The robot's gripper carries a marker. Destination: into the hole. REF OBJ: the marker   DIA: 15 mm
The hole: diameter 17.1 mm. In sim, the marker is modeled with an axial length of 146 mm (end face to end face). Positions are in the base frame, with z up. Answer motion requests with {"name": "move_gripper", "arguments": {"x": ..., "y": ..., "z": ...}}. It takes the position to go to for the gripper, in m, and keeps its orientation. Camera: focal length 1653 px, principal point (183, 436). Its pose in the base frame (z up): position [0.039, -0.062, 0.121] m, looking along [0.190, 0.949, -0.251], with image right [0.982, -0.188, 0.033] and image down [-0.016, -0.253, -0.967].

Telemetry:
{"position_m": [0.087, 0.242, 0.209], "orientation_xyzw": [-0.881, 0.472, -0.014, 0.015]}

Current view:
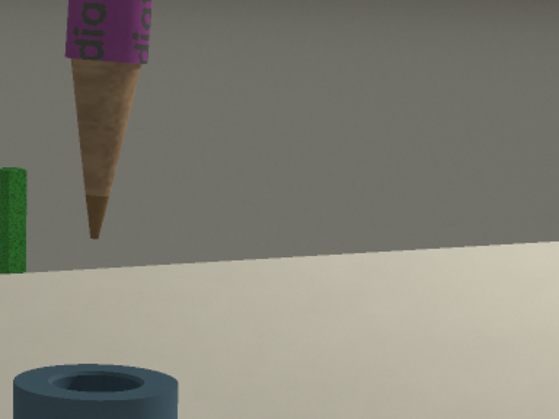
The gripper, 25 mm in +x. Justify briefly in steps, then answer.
Now at [0.087, 0.242, 0.209]
Move by [0.025, 0.000, 0.000]
x: 0.087 + 0.025 = 0.112
y: 0.242 + 0.000 = 0.242
z: 0.209 + 0.000 = 0.209
So: {"name": "move_gripper", "arguments": {"x": 0.112, "y": 0.242, "z": 0.209}}
